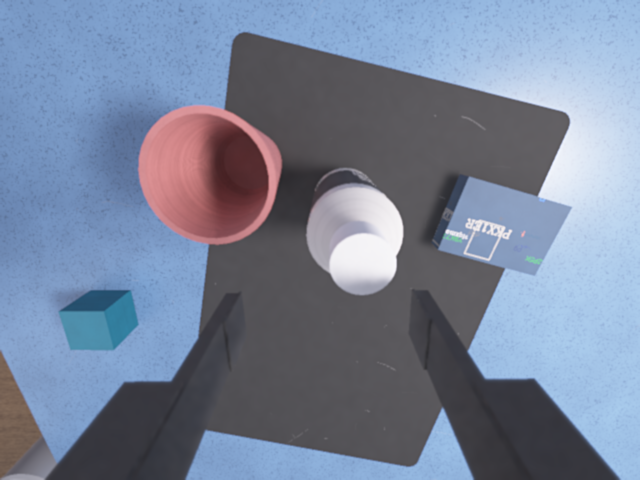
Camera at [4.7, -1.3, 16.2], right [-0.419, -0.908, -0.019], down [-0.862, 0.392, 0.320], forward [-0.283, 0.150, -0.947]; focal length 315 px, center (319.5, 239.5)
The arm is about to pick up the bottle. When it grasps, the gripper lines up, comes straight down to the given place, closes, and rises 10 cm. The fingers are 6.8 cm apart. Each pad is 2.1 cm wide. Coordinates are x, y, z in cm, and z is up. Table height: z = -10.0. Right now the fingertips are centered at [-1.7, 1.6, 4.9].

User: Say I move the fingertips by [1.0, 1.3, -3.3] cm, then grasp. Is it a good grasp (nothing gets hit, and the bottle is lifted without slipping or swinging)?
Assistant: No

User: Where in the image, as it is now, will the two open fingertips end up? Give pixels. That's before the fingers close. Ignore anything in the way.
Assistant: [228, 271] and [362, 269]

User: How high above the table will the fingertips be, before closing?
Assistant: 11.6 cm

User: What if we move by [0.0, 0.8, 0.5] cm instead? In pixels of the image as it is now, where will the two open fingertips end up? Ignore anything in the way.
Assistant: [224, 328] and [394, 326]

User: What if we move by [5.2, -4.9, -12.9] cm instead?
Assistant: [311, 138] and [404, 136]

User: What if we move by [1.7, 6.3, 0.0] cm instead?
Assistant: [95, 334] and [253, 332]

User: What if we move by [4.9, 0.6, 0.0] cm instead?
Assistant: [165, 214] and [348, 210]
